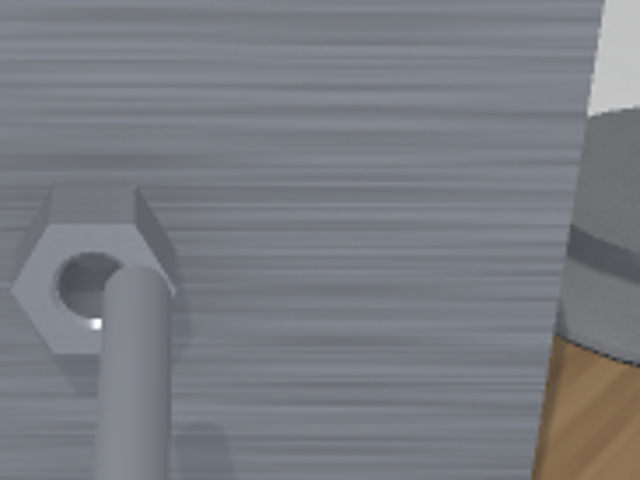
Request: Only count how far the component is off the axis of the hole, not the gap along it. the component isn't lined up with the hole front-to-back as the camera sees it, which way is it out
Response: forward, toward the camera
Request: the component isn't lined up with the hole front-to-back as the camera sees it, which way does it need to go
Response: back, away from the camera
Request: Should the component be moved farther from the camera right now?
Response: Yes
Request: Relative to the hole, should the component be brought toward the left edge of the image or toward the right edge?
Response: It should be brought toward the left edge.
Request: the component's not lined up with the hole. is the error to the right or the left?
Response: to the right
